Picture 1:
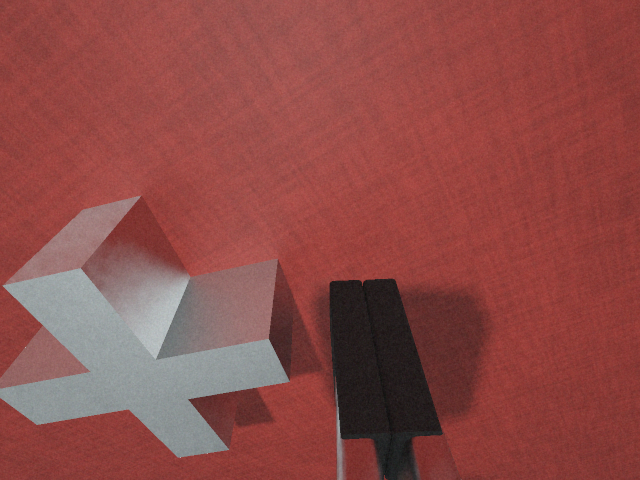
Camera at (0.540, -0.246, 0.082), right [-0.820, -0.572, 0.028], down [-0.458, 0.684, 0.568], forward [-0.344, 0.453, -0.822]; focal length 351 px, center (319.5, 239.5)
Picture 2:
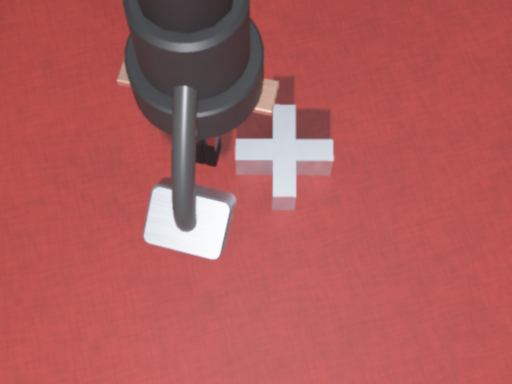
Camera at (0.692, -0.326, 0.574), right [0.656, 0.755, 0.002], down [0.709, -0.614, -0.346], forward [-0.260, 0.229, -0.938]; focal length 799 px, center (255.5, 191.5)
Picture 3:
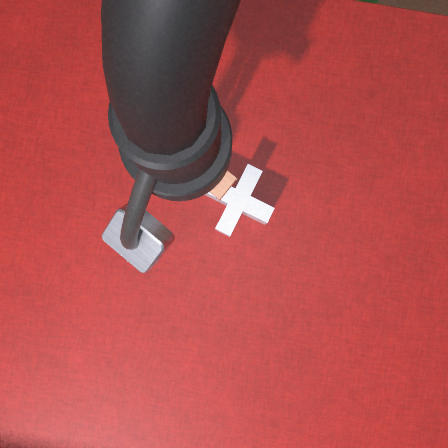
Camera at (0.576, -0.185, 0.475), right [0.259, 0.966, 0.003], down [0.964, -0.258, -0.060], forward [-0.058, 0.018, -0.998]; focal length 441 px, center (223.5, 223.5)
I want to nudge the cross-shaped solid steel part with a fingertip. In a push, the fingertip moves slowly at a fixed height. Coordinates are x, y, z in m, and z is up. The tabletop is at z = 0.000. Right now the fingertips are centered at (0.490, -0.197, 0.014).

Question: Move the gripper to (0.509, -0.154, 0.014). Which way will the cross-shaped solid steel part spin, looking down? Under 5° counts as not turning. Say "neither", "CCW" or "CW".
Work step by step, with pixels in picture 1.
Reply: The push goes from (361, 303) to (228, 364).
In picture 1, it goes mostly left.
The center of mass is at (161, 338).
The push's line passes below the center of mass.
Pushing left, below the center of mass, turns it clockwise.
Answer: CW
